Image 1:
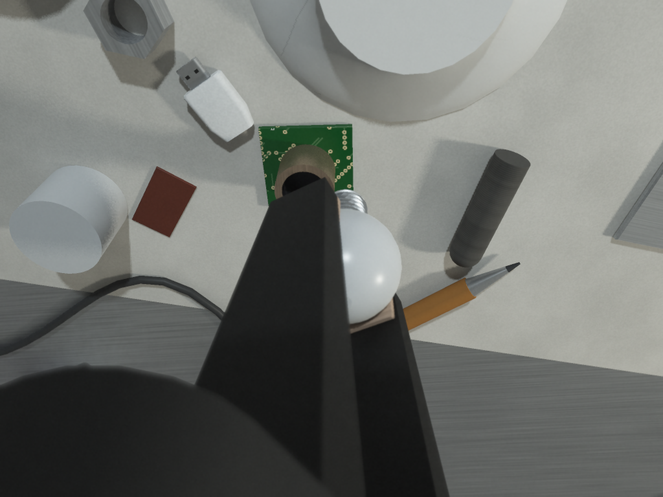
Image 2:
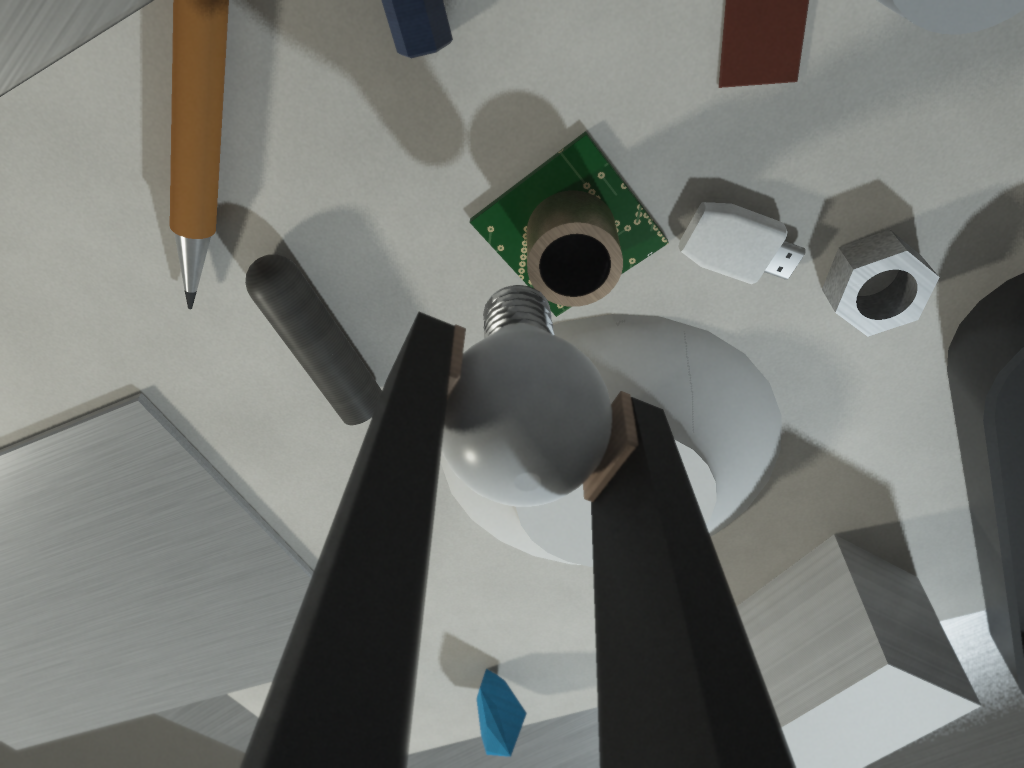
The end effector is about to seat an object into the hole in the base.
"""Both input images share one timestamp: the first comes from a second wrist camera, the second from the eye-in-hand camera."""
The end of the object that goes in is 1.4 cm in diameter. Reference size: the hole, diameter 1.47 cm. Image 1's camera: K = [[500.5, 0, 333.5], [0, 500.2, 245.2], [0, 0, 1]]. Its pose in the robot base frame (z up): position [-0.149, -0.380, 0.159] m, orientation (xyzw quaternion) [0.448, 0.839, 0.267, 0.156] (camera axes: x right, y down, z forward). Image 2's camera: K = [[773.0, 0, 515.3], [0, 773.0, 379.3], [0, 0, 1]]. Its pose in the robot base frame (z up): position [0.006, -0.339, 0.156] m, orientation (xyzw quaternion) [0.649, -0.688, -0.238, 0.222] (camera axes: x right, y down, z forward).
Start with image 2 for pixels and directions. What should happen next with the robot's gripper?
Move the object 12 mm to the right and 6 mm toward the viewer. Then guide it straight in.
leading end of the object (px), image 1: (345, 207)
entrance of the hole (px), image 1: (304, 191)
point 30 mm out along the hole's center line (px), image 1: (296, 246)
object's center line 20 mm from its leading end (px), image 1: (344, 242)
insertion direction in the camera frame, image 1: [0.02, -0.59, 0.81]
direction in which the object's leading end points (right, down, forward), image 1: [0.03, -0.55, 0.83]
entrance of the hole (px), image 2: (575, 266)
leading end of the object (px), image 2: (517, 311)
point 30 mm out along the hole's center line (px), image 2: (584, 352)
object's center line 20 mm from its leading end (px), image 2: (520, 374)
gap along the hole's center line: 7 mm
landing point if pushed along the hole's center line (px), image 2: (517, 294)
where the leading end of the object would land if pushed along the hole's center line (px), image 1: (345, 196)
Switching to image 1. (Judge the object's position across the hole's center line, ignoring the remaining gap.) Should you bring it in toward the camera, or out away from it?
In toward the camera
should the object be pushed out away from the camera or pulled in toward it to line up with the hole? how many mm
pulled in toward the camera, 1 mm
